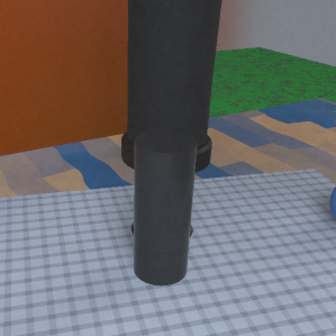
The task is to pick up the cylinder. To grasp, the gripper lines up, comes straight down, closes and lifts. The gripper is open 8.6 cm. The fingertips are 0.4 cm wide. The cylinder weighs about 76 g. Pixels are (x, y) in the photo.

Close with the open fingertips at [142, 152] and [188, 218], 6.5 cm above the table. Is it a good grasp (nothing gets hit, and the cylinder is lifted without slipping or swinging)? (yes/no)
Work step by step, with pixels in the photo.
Way in: clear.
The fingers overlap it by 2.3 cm from their tips.
Width at the pads: 3.4 cm
Once gripped, the pads press on it head-on.
Weight: about 76 g
Center of mass: [162, 209], 0.2 cm horizontally from the middle of where it's gripped
The pads can hold that.
Answer: yes
